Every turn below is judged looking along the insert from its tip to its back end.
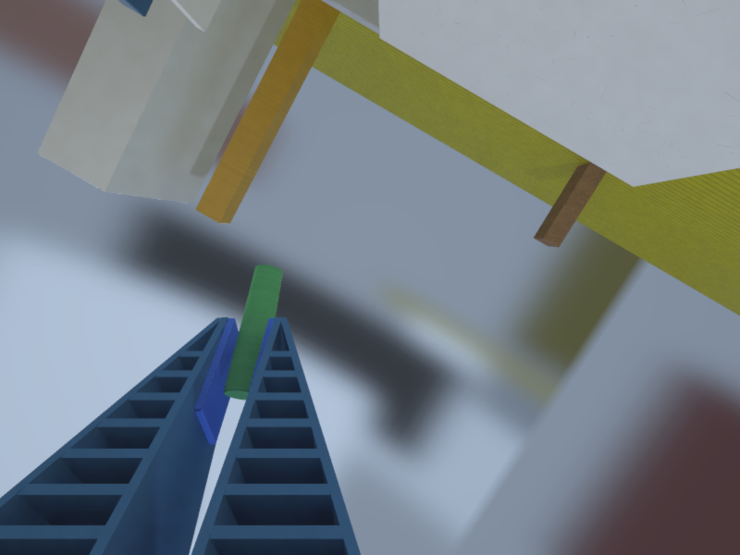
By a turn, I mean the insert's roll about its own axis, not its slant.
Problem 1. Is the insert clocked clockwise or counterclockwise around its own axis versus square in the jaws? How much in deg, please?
18° counterclockwise

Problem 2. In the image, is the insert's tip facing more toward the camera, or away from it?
away

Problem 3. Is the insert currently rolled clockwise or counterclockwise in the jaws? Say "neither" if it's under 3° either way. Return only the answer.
counterclockwise
